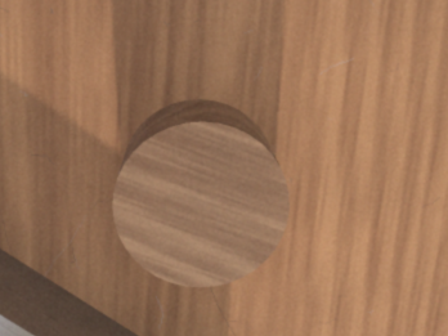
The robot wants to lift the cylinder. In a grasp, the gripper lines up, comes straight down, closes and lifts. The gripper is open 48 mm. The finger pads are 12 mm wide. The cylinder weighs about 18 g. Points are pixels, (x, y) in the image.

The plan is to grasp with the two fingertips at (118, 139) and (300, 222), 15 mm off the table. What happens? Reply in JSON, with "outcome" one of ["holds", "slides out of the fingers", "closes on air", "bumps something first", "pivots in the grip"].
{"outcome": "holds"}
